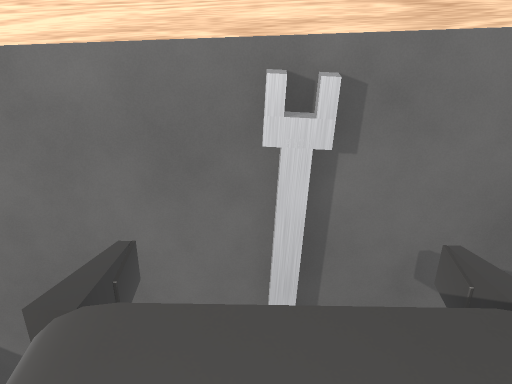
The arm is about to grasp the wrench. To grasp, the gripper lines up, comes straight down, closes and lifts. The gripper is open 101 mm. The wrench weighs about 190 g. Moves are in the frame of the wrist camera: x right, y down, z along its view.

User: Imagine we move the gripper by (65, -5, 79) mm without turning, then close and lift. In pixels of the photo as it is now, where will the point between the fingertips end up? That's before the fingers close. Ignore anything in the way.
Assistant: (404, 228)

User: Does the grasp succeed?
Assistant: No.

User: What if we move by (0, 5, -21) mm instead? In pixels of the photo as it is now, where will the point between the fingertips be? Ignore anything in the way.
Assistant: (292, 290)

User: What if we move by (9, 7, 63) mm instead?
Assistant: (297, 256)
